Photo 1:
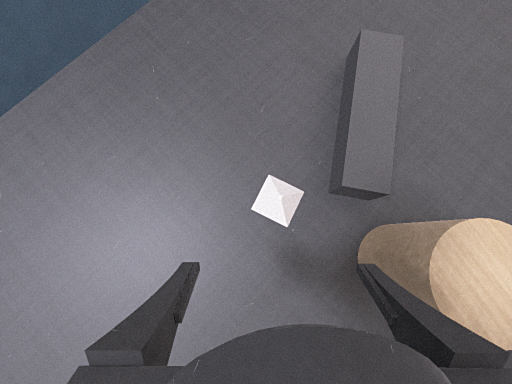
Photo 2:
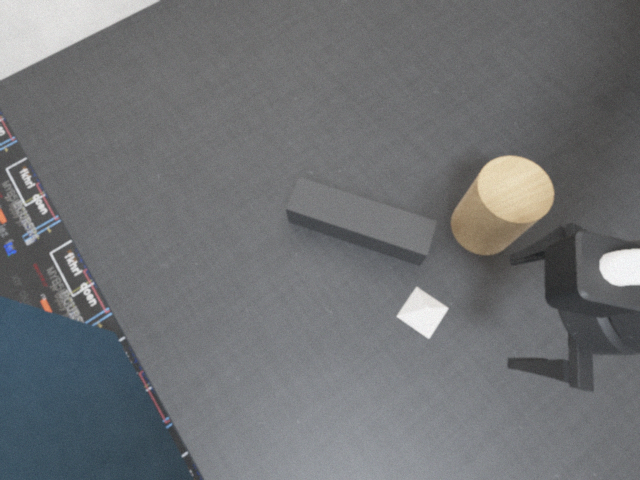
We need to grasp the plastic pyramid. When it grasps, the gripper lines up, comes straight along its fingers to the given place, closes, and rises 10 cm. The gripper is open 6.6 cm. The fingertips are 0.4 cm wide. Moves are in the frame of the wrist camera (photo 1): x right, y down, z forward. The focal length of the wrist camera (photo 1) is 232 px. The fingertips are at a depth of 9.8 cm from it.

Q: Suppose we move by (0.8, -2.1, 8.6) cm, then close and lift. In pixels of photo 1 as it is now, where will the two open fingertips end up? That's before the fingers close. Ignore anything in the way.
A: (236, 204) and (319, 205)

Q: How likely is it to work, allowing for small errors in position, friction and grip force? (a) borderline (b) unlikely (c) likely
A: b

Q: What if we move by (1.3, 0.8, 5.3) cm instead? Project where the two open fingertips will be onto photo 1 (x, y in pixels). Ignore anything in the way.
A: (239, 252) and (340, 253)

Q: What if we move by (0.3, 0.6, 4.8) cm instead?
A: (222, 250) and (327, 251)

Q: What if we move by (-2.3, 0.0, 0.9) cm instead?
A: (154, 259) and (296, 260)

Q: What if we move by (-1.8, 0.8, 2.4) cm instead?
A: (175, 266) and (301, 267)

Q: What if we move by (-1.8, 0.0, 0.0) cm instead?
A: (158, 265) and (314, 266)

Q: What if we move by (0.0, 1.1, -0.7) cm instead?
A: (195, 299) and (363, 301)
